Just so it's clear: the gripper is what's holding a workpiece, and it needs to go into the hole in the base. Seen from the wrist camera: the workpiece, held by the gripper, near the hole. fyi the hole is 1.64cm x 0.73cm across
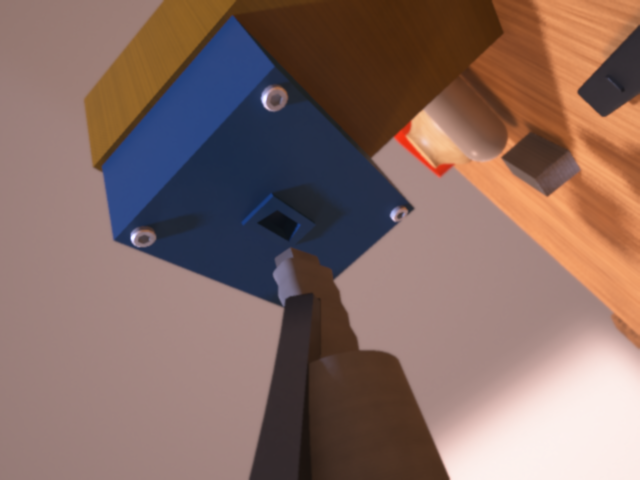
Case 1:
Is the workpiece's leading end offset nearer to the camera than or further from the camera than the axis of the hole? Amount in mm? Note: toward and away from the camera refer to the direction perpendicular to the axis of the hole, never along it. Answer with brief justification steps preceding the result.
Tip at (298, 257), hole at (281, 225)
Gap along the axis ≈ 11.5 mm
Pushed straight in, it lands at (285, 233)
Its miss has a component of 9.4 px further from the camera
Scale that way ≈ 2.09 px/mm
Offset = 9.4 / 2.09 = 4.5 mm
=> Further, 4.5 mm
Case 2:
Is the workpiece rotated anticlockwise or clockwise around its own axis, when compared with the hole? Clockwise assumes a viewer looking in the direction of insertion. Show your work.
Across its tip, its midline runs from (292, 263) to (303, 251)
Matched to the hole, that would run from (291, 262) to (305, 252)
So it's rolled about 13° anticlockwise
=> Anticlockwise
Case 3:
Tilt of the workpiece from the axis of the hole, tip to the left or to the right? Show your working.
Tip at (298, 257)
50 mm back along its center line: (347, 410)
If it were straight, that would be at (374, 398)
The difference has a component of 29.6 px to the left
At about 4.16 px/mm, that's 29.6 / 4.16 = 7.1 mm
Its tail end leans asin(7.1 / 50) = 8° that way, so its tip points to the right
=> Right
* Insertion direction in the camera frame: [-0.40, -0.66, 0.64]
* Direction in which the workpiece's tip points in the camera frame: [-0.27, -0.71, 0.65]
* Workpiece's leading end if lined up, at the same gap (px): (294, 249)
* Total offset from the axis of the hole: 4.5 mm
